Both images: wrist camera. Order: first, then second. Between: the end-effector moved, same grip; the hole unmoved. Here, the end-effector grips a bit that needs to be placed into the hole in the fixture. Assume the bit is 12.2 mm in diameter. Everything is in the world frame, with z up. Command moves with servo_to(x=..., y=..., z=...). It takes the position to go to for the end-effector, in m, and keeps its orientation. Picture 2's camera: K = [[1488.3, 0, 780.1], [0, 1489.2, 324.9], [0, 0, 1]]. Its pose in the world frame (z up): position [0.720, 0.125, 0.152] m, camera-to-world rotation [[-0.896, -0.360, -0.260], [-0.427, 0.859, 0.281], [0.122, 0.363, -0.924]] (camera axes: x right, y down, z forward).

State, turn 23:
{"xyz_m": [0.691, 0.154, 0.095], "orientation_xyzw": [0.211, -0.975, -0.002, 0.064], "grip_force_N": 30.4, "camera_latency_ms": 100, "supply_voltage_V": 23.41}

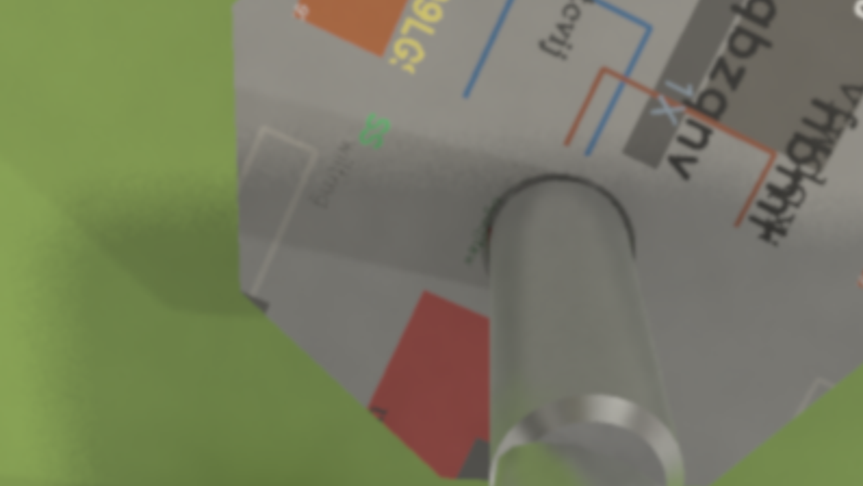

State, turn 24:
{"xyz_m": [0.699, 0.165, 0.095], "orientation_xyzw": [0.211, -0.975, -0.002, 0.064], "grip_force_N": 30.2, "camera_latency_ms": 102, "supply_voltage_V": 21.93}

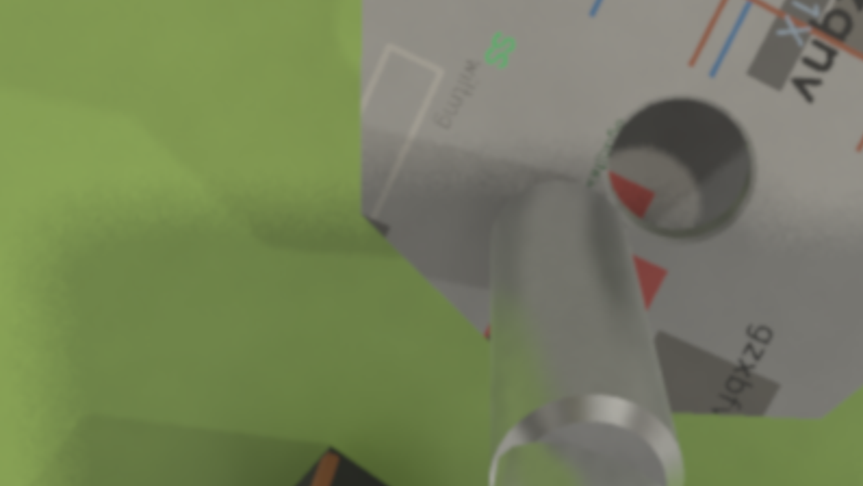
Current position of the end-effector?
[0.699, 0.165, 0.095]

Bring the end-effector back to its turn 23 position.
servo_to(x=0.691, y=0.154, z=0.095)
